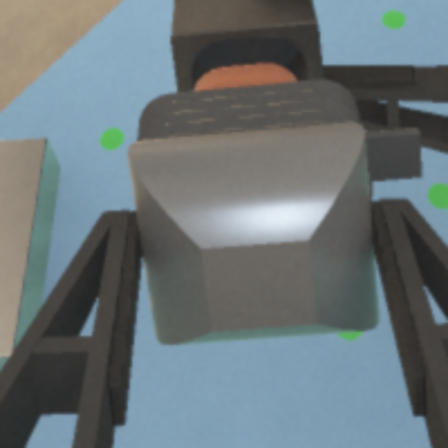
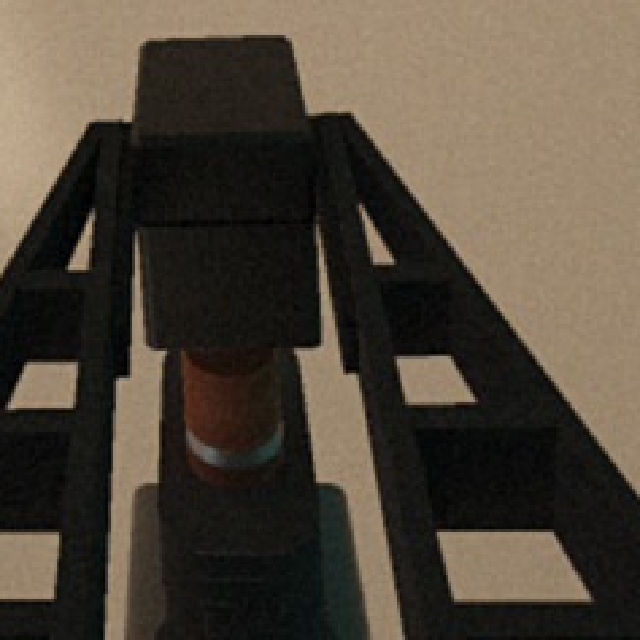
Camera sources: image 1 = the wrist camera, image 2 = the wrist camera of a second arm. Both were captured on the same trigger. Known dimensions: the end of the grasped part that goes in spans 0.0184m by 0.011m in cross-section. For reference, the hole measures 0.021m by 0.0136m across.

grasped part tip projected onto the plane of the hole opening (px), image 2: (224, 273)
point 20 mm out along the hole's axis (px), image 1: (253, 140)
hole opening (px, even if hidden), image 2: (229, 276)
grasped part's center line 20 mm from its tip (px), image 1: (251, 161)
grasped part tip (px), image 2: (227, 325)

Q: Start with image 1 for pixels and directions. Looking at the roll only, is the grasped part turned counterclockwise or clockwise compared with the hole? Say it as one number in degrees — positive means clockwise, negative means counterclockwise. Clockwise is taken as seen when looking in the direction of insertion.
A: 0.0

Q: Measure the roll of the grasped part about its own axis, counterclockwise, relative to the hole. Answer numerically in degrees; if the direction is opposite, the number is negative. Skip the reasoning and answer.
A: 0.0
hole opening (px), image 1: (249, 76)
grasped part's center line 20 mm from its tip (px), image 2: (237, 481)
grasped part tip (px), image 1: (246, 92)
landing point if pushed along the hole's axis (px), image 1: (245, 73)

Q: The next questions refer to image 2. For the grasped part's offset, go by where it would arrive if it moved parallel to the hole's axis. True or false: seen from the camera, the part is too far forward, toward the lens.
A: False
